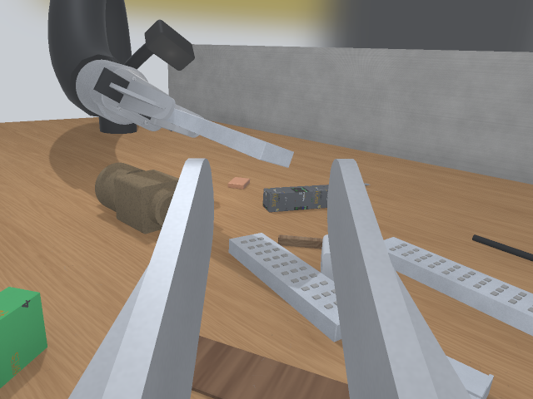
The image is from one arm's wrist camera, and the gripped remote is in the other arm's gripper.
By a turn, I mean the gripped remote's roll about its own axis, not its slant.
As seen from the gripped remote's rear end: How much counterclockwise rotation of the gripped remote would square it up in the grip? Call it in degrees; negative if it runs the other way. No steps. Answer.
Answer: 11

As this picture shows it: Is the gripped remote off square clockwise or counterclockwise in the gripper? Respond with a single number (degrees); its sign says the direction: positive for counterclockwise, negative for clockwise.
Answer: 11
